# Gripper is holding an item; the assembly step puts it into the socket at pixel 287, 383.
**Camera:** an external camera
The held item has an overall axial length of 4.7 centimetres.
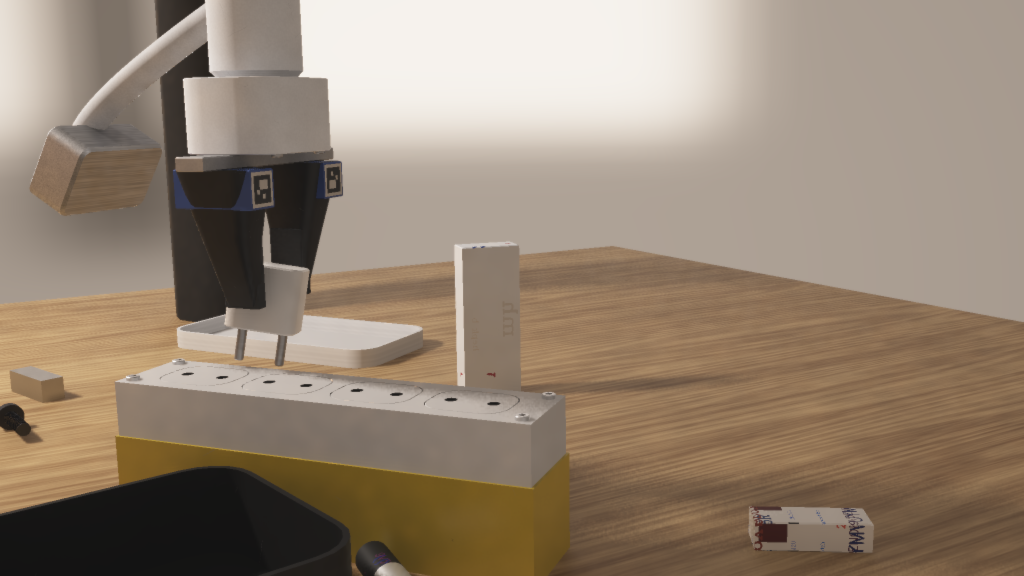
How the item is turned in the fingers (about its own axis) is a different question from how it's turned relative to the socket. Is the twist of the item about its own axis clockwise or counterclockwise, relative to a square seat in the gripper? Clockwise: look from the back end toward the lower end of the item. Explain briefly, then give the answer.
Across its lower end, its midline runs from [234, 359] to [283, 366]
Square in the fingers, that would run from [238, 358] to [279, 367]
So it's rolled about 20° counterclockwise
So: counterclockwise
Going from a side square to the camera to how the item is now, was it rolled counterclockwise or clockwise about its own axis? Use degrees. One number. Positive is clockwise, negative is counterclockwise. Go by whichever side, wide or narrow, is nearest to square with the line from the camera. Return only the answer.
13
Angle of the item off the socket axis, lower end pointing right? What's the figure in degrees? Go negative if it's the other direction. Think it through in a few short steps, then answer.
Lower end at [258, 362]
30 mm back along its center line: [267, 299]
If it were straight, that would be at [255, 299]
The difference has a component of 12.2 px right
At about 2.21 px/mm, that's 12.2 / 2.21 = 5.5 mm
Its back end leans asin(5.5 / 30) = 11° that way, so its lower end points left
So: -11
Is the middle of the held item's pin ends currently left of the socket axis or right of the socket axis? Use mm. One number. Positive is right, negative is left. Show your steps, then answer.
Lower end at [258, 362], socket at [287, 383]
Gap along the axis ≈ 2.0 mm
Pushed straight in, it lands at [258, 366]
Its miss has a component of 27.8 px left
Scale that way ≈ 2.26 px/mm
Offset = 27.8 / 2.26 = 12.3 mm
So: -12.3
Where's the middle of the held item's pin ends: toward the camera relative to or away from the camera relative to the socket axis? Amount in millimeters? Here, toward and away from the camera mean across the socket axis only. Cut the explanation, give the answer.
away, 34.6 mm
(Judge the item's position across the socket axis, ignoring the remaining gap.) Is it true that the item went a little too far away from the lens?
Yes
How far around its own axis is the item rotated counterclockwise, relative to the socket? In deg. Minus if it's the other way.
20
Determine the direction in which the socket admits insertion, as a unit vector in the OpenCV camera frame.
[0.01, 0.98, 0.17]
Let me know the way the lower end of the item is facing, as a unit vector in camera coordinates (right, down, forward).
[-0.15, 0.99, 0.07]
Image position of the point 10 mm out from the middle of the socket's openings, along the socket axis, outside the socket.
[286, 361]
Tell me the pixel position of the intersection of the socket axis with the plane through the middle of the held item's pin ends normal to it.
[287, 379]
